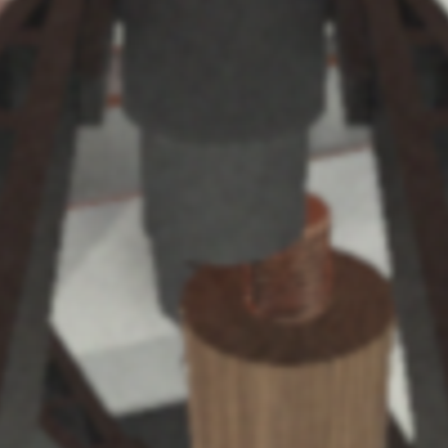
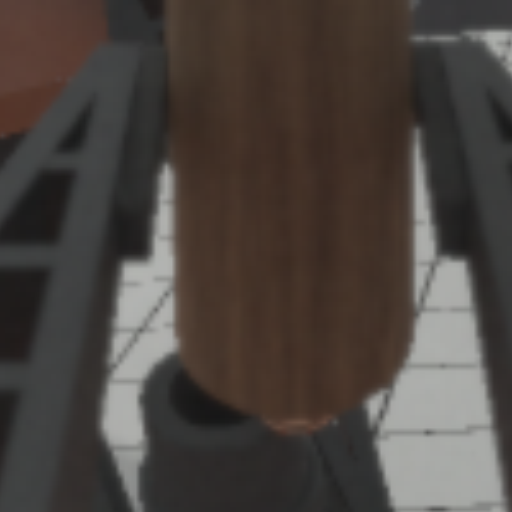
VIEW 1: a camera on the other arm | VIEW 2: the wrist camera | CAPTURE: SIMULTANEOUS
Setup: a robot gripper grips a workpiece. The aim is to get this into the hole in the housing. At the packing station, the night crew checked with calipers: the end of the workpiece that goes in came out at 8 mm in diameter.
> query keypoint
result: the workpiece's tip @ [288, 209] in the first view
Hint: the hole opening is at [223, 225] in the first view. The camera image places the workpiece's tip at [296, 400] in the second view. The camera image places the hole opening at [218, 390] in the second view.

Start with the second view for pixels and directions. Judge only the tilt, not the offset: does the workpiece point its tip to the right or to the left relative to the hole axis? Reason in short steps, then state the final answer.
Tip at [296, 400]
30 mm back along its center line: [292, 154]
If it were straight, that would be at [272, 135]
The difference has a component of 16.7 px to the right
At about 13.11 px/mm, that's 16.7 / 13.11 = 1.3 mm
Its tail end leans asin(1.3 / 30) = 2° that way, so its tip points to the left
Answer: left

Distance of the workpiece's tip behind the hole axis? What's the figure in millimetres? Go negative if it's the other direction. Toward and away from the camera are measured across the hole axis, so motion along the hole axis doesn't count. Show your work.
The second view: tip at [296, 400], hole at [218, 390]
The first view: tip at [288, 209], hole at [223, 225]
Let g be the gap along the axis, d the offset away from the second view's camera, and s the offset to the right in the second view
s ≈ 6.7 mm
In the second view it looks -1.7 mm out along the axis: 0.69 g + 0.73 d - 0.02 s = -1.7
In the first view it looks -1.4 mm out along the axis: 0.88 g + 0.46 d - 0.12 s = -1.4
Solving: g = 0.9 mm, d = -3.0 mm
Answer: -3.0

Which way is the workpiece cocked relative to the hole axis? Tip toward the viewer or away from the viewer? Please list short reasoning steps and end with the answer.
If it were straight, the workpiece would be seen about 43° from end-on
It's seen about 38° from end-on
Its tail end leans 43 - 38 = 5° toward the viewer, so its tip points away from the viewer
Answer: away
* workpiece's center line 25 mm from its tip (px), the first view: [288, 422]
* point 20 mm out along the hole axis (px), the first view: [223, 414]
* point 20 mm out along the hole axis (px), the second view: [197, 224]
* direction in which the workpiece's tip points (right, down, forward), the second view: [0.03, 0.82, 0.56]
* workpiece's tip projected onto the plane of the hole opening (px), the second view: [296, 406]
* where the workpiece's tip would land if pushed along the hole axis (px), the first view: [288, 201]

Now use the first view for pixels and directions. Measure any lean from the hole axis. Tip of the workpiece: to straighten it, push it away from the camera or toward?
Away

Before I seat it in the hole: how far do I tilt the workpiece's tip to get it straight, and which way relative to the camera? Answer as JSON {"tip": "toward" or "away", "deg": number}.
{"tip": "away", "deg": 5}
